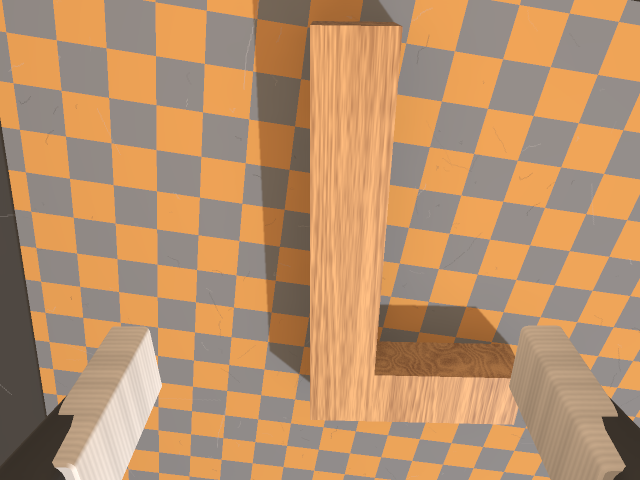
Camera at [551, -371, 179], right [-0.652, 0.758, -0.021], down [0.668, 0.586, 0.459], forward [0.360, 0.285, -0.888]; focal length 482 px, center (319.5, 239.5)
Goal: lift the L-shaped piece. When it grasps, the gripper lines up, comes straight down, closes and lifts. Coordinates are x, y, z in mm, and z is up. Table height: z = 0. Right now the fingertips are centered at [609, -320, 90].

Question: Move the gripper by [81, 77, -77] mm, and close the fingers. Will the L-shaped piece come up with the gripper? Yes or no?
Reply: No

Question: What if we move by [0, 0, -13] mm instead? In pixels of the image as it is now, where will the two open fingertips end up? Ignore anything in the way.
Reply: [173, 324] and [497, 324]

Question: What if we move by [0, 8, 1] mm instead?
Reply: [183, 378] and [537, 378]

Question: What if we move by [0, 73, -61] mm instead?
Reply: [363, 349] and [581, 349]
